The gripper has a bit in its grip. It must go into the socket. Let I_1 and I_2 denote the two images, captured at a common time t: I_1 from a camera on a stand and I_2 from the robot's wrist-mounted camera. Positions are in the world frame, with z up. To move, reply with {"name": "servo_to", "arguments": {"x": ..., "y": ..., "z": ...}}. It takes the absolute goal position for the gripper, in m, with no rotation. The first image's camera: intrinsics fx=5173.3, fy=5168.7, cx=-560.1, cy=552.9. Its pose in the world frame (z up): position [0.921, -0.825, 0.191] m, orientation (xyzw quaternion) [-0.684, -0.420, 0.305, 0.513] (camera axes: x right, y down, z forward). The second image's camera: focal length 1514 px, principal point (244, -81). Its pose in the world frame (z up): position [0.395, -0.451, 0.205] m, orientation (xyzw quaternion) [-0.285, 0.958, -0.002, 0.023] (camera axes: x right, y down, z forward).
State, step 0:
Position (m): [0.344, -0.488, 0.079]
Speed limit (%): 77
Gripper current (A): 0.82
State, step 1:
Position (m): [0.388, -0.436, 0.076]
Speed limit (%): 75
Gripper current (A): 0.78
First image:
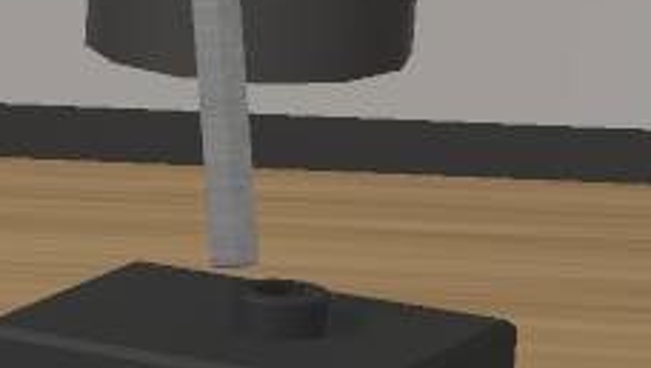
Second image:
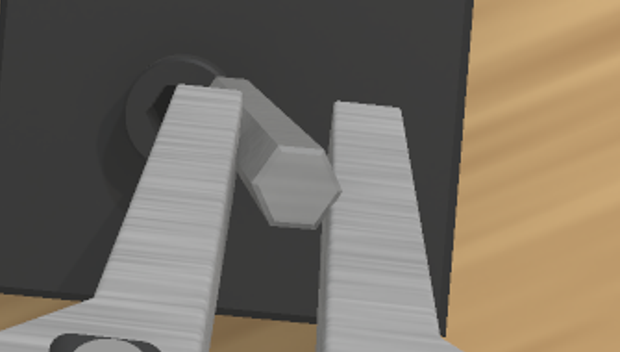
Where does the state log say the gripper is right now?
[0.388, -0.436, 0.076]
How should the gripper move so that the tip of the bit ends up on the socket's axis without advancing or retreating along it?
{"name": "servo_to", "arguments": {"x": 0.392, "y": -0.431, "z": 0.076}}
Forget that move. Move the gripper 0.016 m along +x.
{"name": "servo_to", "arguments": {"x": 0.404, "y": -0.436, "z": 0.076}}
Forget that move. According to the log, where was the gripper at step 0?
[0.344, -0.488, 0.079]
